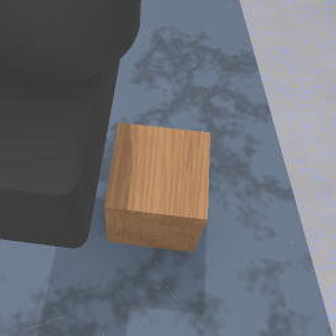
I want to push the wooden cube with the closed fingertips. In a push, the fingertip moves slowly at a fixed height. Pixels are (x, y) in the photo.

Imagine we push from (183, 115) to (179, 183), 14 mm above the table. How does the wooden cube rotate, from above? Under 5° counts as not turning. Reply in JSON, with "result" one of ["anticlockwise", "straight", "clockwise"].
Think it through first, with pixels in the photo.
In the photo, it goes mostly down.
The center of mass is at (156, 189). Projected to the push's height, it's at (155, 198).
The push's line passes right of the center of mass.
Pushing down, right of the center of mass, turns it clockwise.
Answer: {"result": "clockwise"}
